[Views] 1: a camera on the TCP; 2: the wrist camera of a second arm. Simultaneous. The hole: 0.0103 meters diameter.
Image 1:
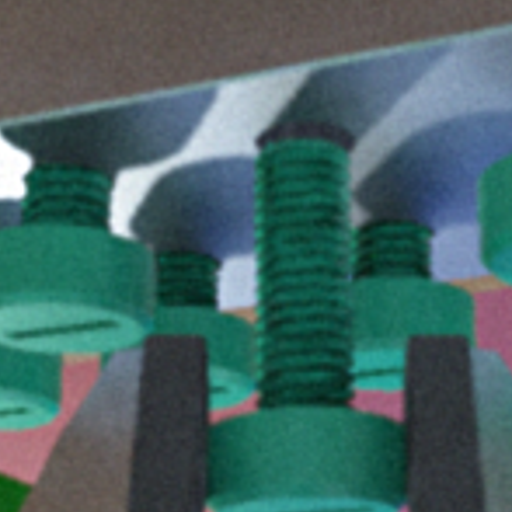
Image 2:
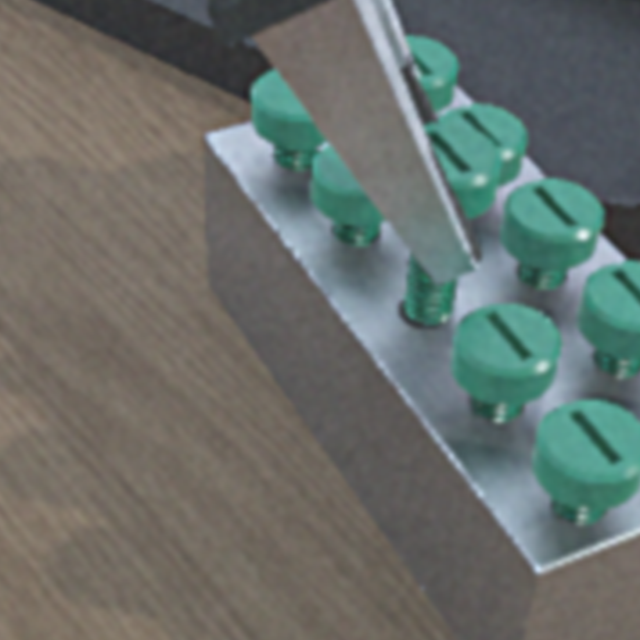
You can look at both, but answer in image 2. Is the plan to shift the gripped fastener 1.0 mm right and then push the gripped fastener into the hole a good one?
Not yet. That move goes the wrong way. Move the gripped fastener 1.0 mm left. Then push it straight in.
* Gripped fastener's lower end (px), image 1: [302, 158]
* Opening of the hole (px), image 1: [305, 142]
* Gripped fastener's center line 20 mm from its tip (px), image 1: [305, 348]
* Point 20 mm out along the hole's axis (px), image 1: [305, 333]
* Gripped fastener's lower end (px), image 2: [429, 307]
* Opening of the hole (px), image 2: [423, 311]
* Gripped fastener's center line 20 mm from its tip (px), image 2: [439, 224]
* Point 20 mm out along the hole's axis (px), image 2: [432, 230]
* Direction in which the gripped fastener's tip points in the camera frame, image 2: [-0.04, 0.66, 0.75]
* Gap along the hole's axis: 1.2 mm
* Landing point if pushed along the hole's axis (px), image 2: [428, 312]
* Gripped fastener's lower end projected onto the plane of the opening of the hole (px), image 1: [302, 147]
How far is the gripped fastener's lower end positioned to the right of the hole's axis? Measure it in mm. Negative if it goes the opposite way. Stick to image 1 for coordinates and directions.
-0.3
